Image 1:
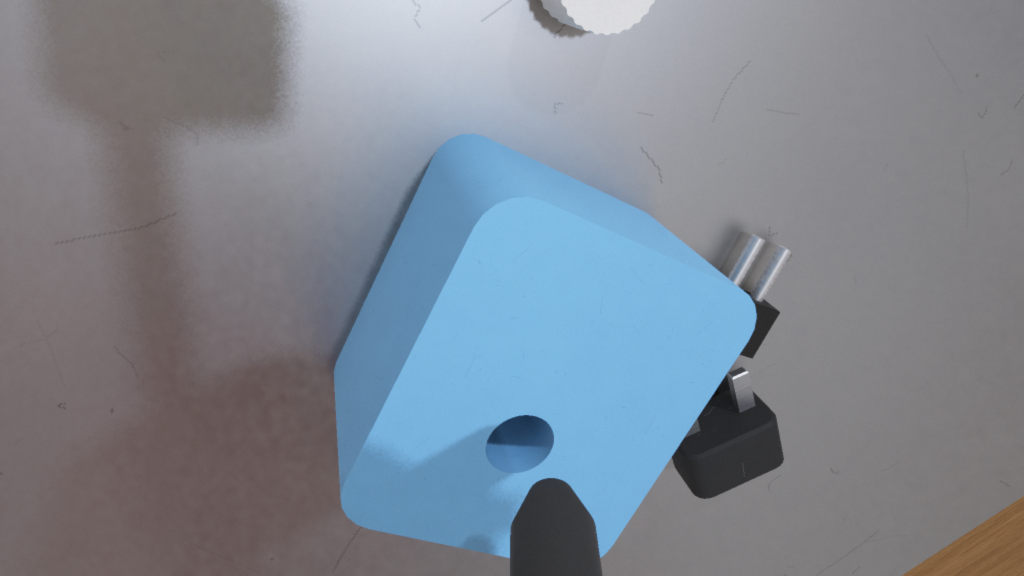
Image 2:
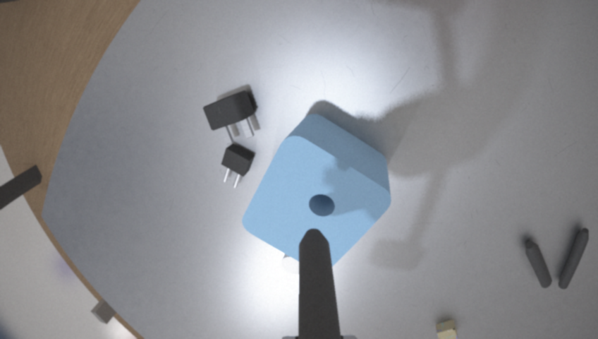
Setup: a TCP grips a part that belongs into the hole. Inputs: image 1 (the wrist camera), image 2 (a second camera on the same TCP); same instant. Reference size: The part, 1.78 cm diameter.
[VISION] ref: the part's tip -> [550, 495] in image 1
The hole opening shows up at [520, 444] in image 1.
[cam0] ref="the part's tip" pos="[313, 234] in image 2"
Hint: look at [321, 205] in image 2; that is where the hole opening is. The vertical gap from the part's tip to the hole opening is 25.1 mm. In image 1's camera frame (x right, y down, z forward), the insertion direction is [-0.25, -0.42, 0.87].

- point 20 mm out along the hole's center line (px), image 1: [542, 498]
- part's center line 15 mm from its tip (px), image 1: [554, 547]
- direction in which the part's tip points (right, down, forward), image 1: [0.00, -0.44, 0.90]
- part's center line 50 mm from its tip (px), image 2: [317, 302]
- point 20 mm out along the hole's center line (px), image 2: [315, 223]
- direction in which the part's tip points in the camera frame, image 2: [0.00, -0.44, 0.90]
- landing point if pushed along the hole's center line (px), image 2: [320, 211]
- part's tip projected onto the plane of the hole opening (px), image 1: [521, 428]

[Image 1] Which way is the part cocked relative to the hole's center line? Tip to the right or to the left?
right

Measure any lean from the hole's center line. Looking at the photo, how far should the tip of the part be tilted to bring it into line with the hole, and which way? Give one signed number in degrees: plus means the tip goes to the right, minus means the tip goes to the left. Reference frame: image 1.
-14°

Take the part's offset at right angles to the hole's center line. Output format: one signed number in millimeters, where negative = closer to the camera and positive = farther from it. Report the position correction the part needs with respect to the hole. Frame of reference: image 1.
4.7

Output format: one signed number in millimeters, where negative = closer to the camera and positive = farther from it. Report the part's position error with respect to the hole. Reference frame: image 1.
-4.7

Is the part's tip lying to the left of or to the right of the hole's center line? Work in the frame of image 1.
right

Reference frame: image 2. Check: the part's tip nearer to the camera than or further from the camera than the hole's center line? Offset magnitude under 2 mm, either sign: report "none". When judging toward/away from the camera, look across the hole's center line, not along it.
further
